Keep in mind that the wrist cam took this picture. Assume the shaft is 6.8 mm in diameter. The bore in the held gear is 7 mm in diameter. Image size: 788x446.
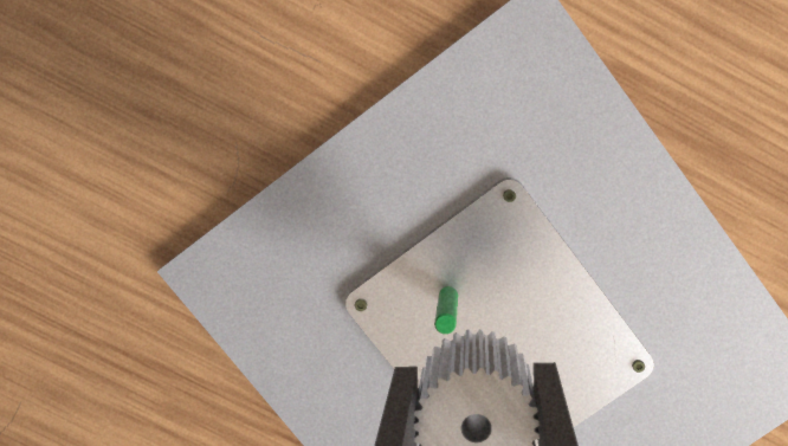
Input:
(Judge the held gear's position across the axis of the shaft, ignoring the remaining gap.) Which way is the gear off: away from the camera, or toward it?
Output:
away

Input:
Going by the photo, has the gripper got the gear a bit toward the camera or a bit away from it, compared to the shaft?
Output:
A bit away from the camera, 2 mm.

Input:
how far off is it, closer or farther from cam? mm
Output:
farther, 2 mm

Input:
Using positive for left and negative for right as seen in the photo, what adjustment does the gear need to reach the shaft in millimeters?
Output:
+9 mm
